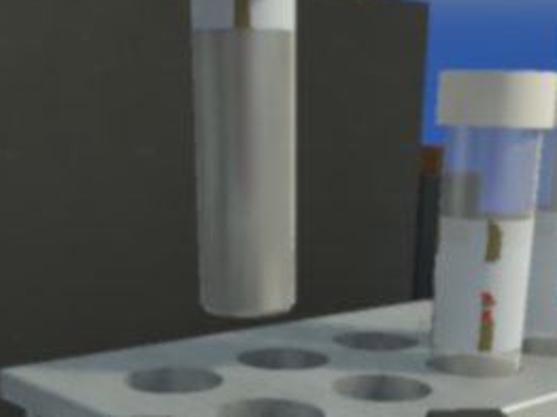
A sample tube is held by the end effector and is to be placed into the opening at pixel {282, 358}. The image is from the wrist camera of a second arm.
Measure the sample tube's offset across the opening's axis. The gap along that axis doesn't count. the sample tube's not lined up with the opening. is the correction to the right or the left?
to the right
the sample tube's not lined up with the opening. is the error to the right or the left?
to the left
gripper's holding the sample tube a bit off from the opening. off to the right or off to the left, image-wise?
to the left
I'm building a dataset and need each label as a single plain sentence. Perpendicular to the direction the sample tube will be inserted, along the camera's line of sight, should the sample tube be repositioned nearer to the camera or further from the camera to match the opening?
It should be repositioned further from the camera.
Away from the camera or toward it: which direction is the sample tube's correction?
Away from the camera.
